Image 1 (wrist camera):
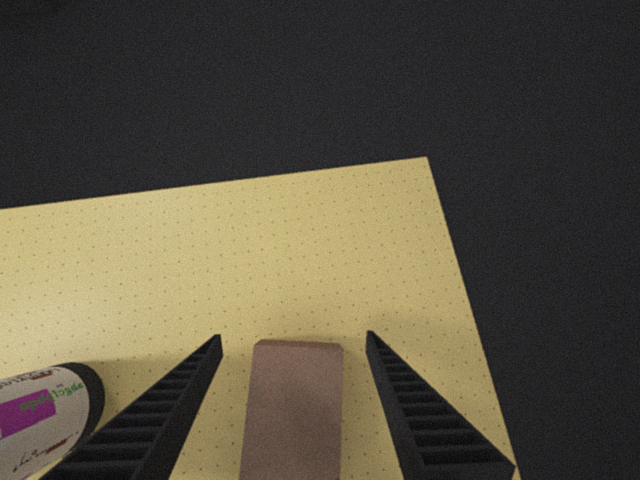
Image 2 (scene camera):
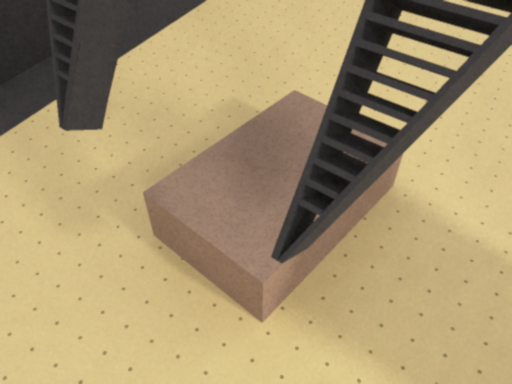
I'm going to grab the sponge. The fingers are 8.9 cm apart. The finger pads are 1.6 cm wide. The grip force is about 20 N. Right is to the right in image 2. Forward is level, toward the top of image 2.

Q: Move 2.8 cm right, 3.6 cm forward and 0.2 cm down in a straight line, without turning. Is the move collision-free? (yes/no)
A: yes
